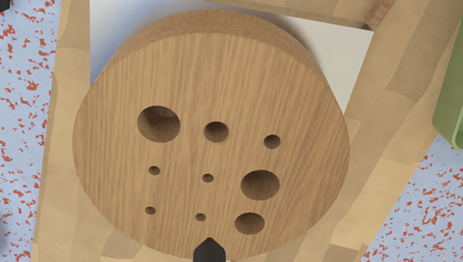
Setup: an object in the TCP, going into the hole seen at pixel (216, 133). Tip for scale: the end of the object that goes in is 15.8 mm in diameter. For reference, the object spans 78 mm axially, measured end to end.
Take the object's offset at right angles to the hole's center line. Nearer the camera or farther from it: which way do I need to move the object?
Nearer the camera.
